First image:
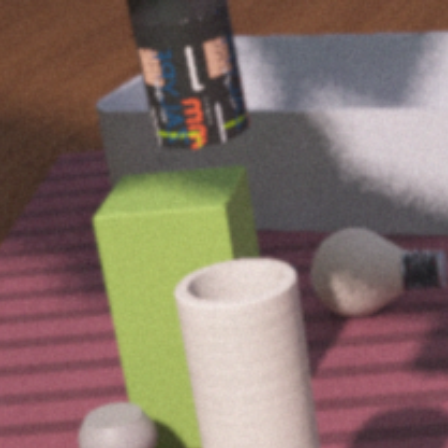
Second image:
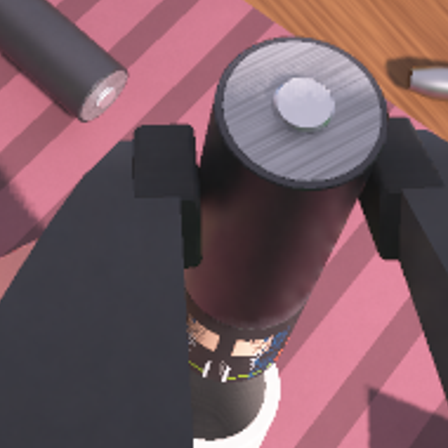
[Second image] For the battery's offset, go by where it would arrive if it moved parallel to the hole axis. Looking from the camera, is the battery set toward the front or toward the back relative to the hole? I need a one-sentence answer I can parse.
It is set toward the front.
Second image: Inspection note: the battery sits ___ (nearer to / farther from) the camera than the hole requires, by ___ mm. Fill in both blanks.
Nearer to, 1.5 mm
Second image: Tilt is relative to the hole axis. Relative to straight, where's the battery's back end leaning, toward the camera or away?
It's leaning toward the camera.
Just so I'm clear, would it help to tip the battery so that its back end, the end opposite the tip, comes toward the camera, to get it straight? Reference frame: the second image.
No
